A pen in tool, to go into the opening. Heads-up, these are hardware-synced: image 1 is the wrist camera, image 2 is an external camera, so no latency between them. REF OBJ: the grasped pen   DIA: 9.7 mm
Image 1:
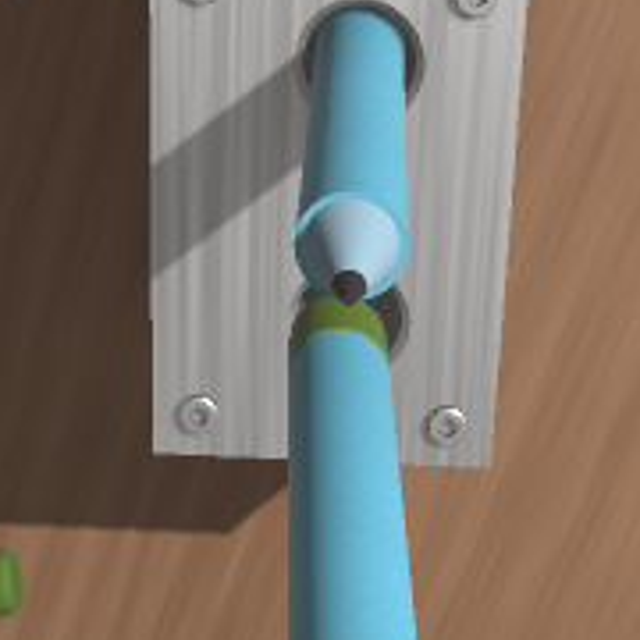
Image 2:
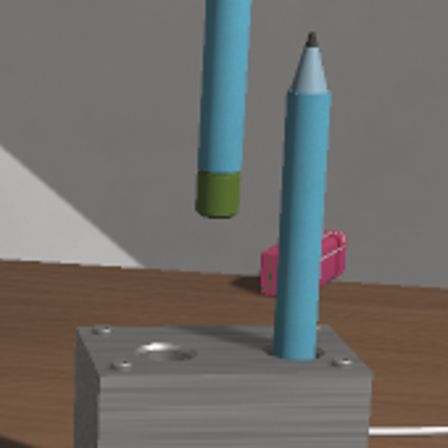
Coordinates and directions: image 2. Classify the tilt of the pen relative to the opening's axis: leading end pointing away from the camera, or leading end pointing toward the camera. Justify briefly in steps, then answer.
If it were straight, the pen would be seen about 78° from end-on
It's seen about 76° from end-on
Its tail end leans 78 - 76 = 2° toward the camera, so its leading end points away from the camera
Answer: Away

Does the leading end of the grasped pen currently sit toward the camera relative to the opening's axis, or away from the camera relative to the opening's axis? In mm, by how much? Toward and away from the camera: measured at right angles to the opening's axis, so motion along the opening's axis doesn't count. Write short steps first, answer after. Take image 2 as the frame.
Image 2: leading end at (216, 214), opening at (166, 352)
Image 1: leading end at (337, 337), opening at (348, 322)
Let g be the gap along the axis, d the offset away from image 2's camera, and s the offset to the right in image 2
s ≈ 10.0 mm
In image 2 it looks 30.9 mm out along the axis: 0.96 g + 0.27 d = 30.9
In image 1 it looks -1.0 mm across the axis (right is positive): -0.98 d + 0.19 s = -1.0
Solving: g = 31.4 mm, d = 3.0 mm
Answer: Away, 3.0 mm
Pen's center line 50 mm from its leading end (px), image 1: (348, 567)
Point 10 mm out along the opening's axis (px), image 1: (346, 355)
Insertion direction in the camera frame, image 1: [0.00, -0.50, 0.86]
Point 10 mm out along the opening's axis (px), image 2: (167, 309)
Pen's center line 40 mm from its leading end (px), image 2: (226, 33)
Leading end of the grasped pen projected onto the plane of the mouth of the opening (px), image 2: (210, 350)
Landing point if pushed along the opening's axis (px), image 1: (342, 234)
